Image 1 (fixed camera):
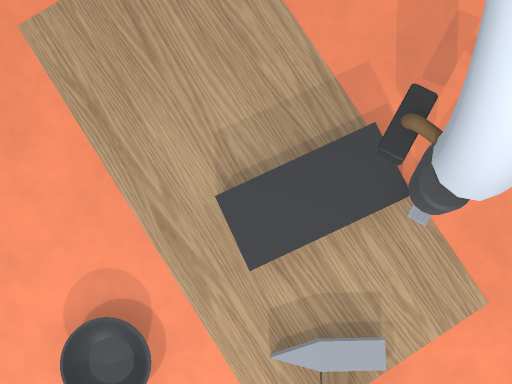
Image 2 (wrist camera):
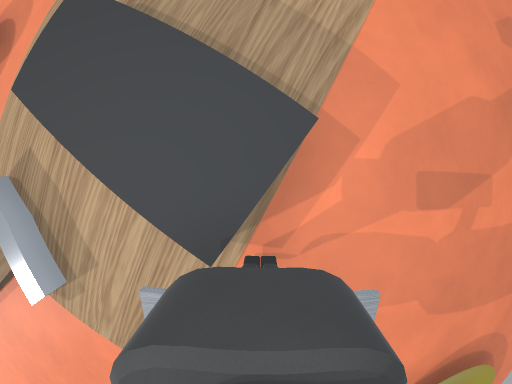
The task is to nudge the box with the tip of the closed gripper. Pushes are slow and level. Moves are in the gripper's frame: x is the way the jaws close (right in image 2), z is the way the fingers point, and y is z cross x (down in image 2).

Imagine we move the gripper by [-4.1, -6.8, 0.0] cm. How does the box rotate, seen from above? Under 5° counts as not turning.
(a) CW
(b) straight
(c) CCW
b

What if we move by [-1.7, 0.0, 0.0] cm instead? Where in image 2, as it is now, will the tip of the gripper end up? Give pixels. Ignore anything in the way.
[234, 262]

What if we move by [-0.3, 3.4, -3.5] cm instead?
[253, 337]
